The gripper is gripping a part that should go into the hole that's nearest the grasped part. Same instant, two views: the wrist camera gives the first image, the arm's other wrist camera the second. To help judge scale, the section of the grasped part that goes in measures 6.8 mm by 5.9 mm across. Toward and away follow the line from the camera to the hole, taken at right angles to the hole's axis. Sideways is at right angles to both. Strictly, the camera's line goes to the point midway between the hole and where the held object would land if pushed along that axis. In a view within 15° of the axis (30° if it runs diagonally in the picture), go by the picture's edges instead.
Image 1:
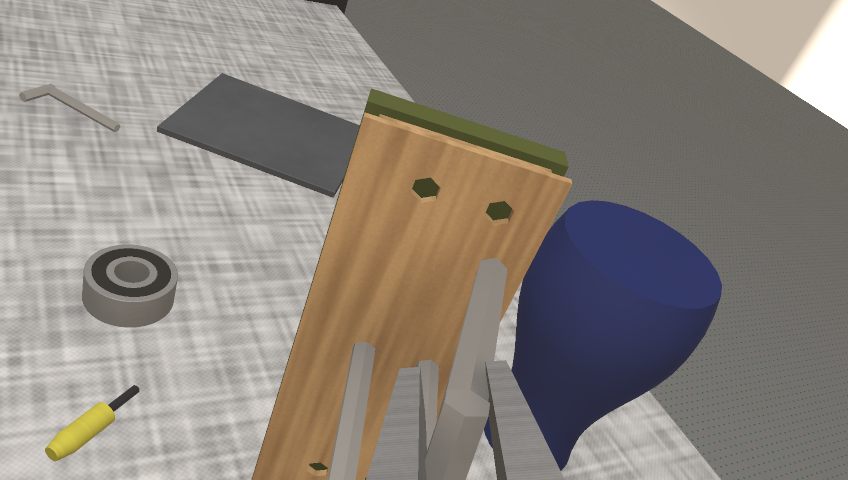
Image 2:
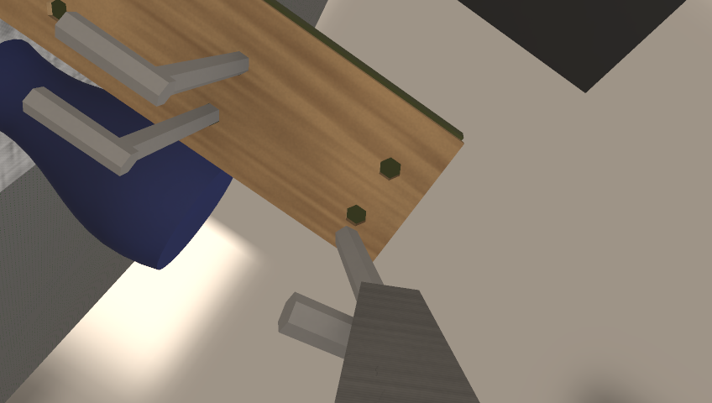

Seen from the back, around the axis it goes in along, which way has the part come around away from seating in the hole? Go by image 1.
Counterclockwise

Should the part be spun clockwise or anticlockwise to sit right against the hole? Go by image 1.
clockwise

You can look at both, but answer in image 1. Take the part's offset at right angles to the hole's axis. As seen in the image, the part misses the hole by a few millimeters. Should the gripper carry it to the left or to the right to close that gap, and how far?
To the right, 2.4 mm

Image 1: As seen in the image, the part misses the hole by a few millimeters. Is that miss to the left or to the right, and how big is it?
To the left, 2.4 mm

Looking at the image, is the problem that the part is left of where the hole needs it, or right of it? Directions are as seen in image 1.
It's left of it.

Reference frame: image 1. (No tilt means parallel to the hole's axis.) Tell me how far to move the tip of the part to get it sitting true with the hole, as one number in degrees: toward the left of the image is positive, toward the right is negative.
5°

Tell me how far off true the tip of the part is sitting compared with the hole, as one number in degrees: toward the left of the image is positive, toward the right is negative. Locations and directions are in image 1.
-5°

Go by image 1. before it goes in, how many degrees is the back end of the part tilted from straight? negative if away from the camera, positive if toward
+17°
